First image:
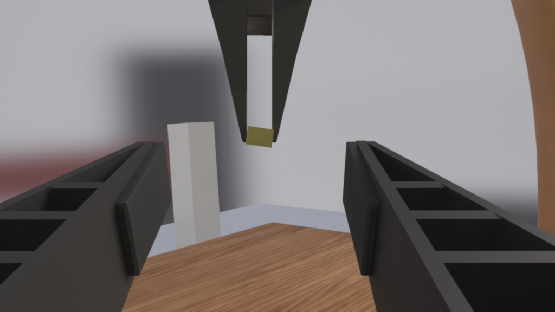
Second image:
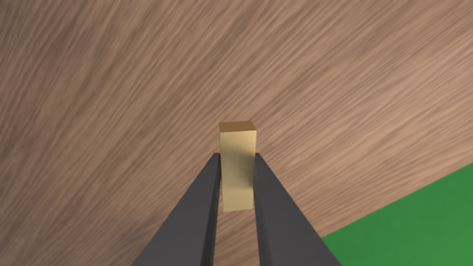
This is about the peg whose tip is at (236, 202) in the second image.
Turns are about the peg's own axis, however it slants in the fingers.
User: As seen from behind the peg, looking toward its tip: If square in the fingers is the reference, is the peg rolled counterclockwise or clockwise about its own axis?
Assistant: Counterclockwise

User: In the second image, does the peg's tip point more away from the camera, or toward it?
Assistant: Away
